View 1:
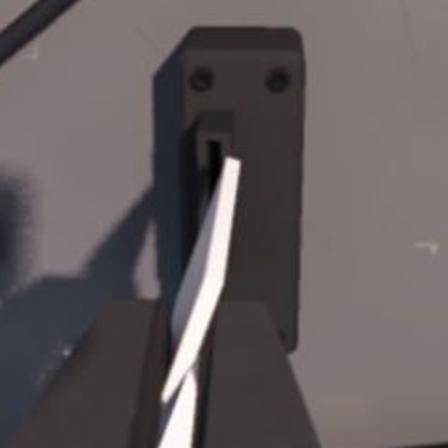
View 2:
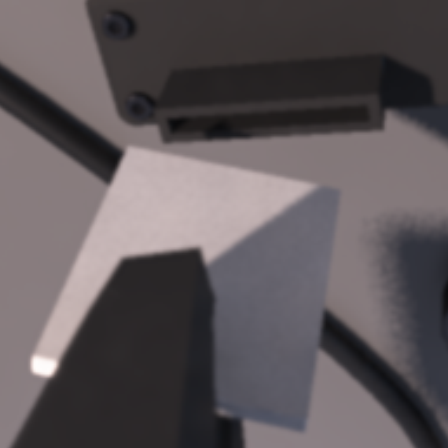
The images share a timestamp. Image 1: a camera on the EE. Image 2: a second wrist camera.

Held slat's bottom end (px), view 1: (207, 231)
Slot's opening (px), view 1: (214, 213)
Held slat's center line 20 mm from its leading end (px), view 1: (195, 294)
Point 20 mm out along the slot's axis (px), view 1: (207, 268)
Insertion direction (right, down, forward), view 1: [0.03, -0.31, 0.95]
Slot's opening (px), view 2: (266, 119)
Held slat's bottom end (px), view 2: (233, 173)
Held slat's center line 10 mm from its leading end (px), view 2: (219, 220)
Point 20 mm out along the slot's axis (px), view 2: (242, 203)
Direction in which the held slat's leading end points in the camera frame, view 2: [0.17, -0.49, 0.86]
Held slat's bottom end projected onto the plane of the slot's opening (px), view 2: (248, 123)
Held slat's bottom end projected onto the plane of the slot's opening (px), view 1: (211, 200)

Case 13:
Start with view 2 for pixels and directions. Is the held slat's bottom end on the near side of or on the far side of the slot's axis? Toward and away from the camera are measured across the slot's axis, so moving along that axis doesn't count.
Far side

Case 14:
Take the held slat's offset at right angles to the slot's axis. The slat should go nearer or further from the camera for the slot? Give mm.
Nearer, 1.7 mm.

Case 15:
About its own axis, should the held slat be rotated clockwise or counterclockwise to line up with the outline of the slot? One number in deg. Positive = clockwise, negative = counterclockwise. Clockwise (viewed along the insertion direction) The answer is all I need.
-18.2

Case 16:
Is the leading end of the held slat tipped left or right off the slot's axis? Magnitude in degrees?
0.6° left

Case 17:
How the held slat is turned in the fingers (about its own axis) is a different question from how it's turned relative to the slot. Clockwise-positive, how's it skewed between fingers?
+18.2°

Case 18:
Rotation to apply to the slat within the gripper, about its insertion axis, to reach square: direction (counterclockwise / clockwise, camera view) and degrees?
counterclockwise, 18.2°
